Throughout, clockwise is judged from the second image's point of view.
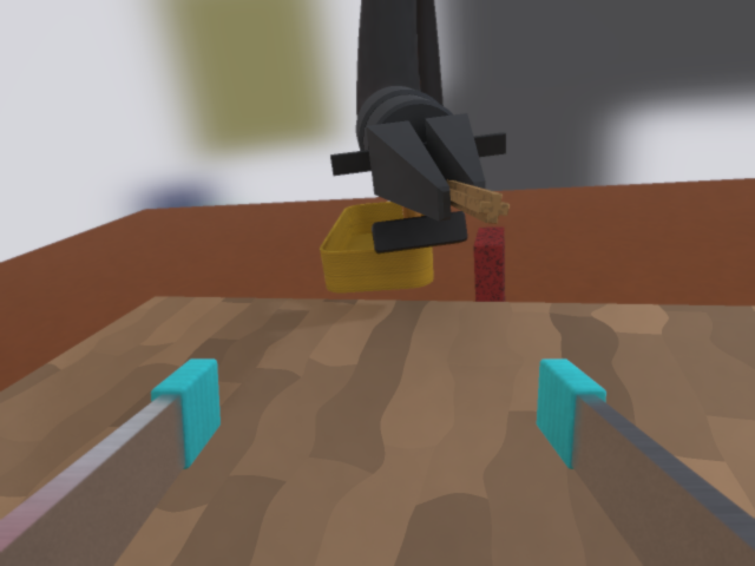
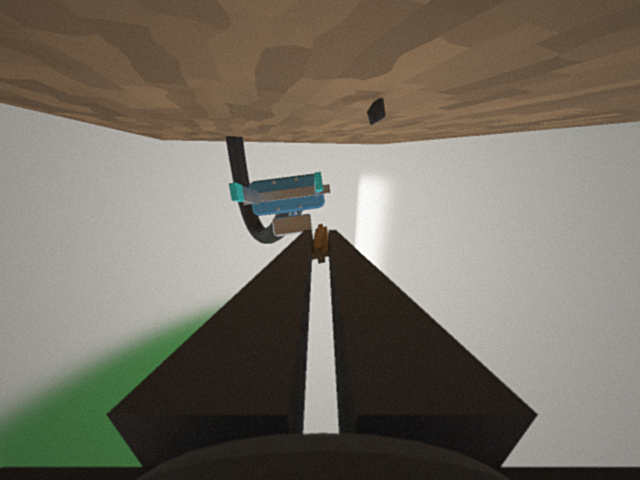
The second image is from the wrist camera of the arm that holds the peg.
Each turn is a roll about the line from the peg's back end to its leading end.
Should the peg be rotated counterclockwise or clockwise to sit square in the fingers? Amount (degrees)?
13° clockwise
